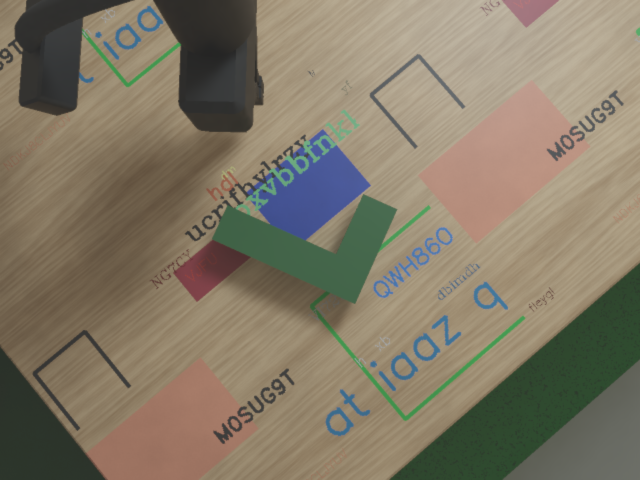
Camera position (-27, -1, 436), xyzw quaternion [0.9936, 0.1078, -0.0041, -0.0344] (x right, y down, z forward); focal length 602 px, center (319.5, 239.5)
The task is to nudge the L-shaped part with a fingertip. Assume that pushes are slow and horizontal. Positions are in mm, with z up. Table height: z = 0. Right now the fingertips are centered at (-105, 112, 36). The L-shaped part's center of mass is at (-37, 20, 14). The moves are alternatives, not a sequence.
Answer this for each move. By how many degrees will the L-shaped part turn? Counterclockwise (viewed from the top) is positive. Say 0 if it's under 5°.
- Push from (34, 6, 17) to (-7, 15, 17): 0
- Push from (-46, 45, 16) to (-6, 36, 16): -15
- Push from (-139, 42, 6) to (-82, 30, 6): 0
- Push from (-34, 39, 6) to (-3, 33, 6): -14
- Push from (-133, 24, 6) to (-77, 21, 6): 0
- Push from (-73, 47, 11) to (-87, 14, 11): 21
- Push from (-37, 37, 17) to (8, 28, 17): -17
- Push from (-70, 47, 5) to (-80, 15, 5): 23
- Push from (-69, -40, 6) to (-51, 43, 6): -40
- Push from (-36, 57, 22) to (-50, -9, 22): 23
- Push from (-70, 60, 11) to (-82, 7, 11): 27
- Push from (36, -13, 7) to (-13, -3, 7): -13
